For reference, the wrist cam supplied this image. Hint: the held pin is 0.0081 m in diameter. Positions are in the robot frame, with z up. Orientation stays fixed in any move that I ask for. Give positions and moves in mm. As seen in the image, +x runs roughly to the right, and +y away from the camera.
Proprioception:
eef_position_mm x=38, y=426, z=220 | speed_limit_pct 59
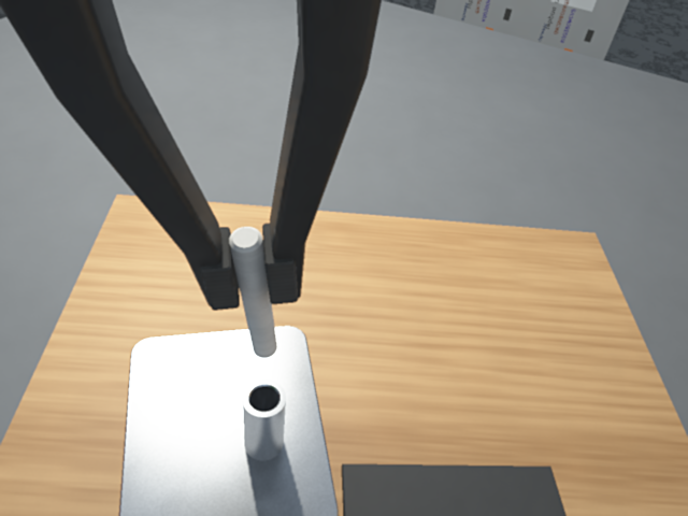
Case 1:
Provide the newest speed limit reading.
59%
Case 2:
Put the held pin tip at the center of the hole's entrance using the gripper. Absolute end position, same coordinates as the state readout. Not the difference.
x=38, y=426, z=191
